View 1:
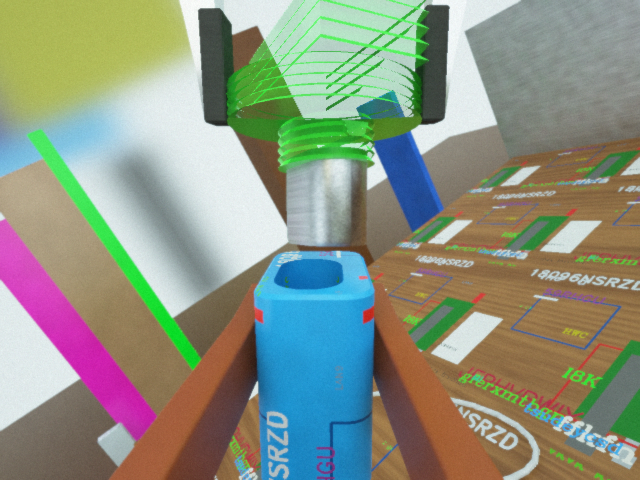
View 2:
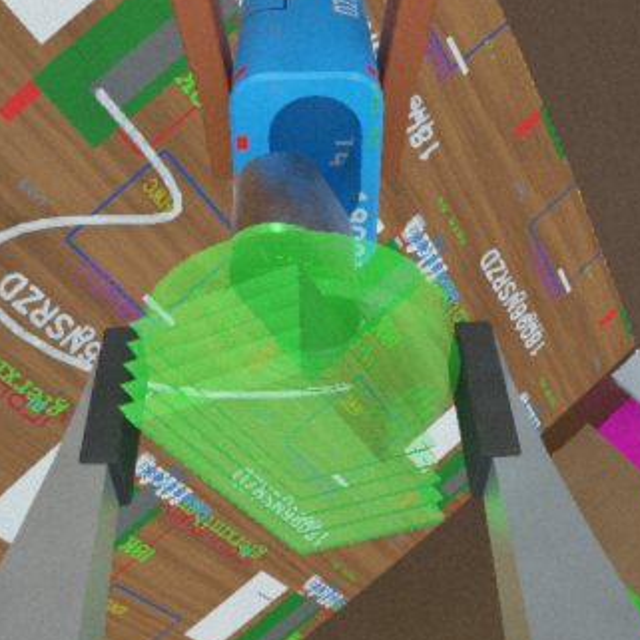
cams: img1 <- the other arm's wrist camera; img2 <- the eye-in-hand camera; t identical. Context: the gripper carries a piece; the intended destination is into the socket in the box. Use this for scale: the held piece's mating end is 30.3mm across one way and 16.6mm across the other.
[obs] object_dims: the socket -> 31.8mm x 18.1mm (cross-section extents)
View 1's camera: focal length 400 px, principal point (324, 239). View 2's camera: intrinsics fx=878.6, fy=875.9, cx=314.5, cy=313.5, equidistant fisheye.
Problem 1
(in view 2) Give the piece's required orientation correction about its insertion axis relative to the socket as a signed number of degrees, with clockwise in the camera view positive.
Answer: 26°
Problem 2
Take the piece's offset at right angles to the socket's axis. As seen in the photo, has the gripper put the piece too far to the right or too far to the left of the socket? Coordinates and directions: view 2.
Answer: It has put it too far to the left.
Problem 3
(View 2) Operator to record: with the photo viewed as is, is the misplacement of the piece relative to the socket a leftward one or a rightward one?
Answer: Leftward
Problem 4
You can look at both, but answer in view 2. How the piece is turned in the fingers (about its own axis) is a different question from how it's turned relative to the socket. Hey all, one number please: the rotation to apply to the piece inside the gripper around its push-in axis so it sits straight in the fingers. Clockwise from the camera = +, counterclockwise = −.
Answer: 26°
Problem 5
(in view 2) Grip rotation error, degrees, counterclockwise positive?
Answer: +26°
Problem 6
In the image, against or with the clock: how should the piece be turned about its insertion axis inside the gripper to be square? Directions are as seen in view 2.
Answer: with the clock
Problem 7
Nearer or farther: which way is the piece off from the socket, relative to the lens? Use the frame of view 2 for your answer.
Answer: Farther
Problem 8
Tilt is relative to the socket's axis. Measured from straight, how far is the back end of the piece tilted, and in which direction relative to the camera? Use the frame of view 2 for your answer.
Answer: 8°, away from the camera
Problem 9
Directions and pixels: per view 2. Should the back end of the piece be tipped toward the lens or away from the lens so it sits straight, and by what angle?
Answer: Toward the lens, 8°
